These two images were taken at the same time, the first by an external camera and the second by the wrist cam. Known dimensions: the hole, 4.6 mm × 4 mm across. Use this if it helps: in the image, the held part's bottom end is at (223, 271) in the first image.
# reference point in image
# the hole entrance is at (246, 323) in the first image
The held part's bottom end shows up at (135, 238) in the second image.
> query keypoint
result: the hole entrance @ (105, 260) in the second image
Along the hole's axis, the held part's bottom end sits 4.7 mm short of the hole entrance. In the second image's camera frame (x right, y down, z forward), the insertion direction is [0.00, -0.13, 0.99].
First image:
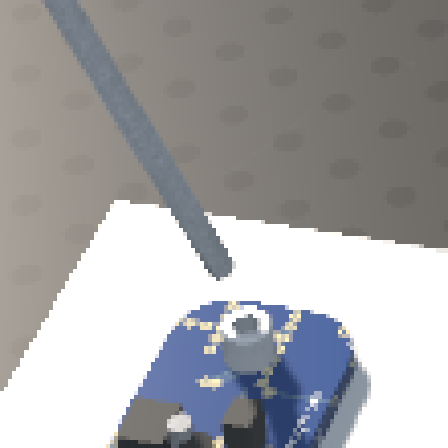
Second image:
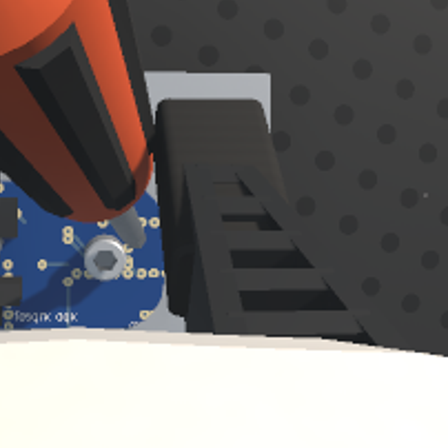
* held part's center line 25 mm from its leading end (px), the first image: (151, 152)
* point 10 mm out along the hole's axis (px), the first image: (238, 271)
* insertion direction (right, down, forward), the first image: [0.07, 0.82, 0.56]
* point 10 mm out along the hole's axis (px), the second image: (106, 271)
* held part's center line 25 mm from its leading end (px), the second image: (124, 219)
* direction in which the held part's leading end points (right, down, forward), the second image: [0.13, 0.16, 0.98]
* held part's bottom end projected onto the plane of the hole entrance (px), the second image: (133, 234)
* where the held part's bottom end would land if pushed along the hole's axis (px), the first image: (226, 295)
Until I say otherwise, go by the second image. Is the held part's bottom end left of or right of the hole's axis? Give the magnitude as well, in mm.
5 mm right
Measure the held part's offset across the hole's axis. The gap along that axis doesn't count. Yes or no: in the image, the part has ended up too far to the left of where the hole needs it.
No
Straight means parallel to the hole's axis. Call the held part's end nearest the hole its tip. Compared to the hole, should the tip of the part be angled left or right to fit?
Left.
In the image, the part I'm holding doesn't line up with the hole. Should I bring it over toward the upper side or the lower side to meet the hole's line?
lower
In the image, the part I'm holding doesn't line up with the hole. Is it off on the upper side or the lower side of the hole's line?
upper
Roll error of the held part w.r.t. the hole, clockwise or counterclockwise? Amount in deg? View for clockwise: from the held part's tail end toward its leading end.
0°
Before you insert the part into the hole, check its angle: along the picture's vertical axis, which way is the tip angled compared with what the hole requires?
Down
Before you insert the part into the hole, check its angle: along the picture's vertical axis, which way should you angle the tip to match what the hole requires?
Up
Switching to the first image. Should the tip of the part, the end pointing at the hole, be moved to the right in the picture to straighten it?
No
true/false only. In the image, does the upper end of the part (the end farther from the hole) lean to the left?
true
